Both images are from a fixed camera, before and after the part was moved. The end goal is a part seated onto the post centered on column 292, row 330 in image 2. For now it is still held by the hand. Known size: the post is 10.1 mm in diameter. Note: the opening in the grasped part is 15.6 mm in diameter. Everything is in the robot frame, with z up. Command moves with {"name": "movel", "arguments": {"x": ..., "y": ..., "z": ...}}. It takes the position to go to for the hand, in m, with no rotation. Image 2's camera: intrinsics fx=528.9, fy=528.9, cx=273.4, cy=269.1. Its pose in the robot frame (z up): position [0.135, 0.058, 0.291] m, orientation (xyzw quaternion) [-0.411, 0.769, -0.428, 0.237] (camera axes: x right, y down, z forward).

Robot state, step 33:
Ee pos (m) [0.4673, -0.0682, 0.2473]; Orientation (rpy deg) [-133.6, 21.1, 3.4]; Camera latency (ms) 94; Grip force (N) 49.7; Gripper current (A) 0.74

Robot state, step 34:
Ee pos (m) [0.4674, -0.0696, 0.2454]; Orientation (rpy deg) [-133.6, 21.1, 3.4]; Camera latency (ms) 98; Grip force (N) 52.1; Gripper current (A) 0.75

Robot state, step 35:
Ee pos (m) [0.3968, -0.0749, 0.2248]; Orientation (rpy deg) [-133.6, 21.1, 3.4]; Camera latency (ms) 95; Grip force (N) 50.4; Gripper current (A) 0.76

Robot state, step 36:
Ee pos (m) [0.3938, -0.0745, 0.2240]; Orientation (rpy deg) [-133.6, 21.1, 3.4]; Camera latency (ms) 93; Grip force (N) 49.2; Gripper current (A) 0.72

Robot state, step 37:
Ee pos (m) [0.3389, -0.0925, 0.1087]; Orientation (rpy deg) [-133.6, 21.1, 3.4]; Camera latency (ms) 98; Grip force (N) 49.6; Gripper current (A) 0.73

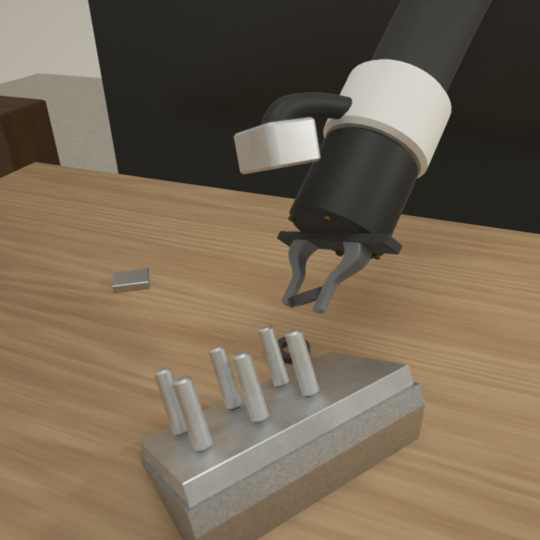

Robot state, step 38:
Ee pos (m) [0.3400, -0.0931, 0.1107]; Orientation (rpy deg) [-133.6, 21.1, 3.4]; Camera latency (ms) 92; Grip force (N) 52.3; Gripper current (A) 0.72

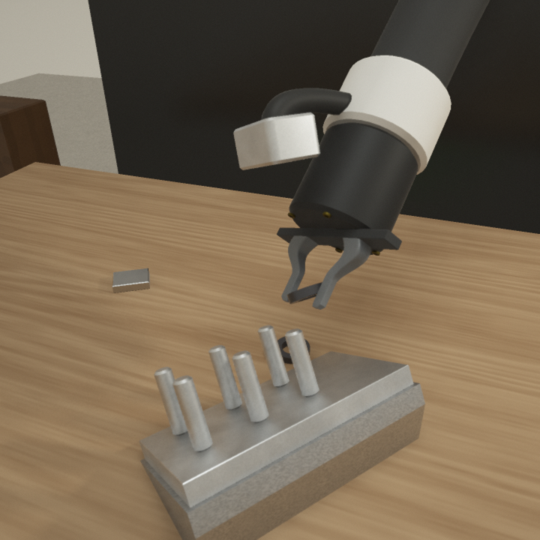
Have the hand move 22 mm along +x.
{"name": "movel", "arguments": {"x": 0.3620, "y": -0.0931, "z": 0.1107}}
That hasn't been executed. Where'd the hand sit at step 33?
[0.4673, -0.0682, 0.2473]
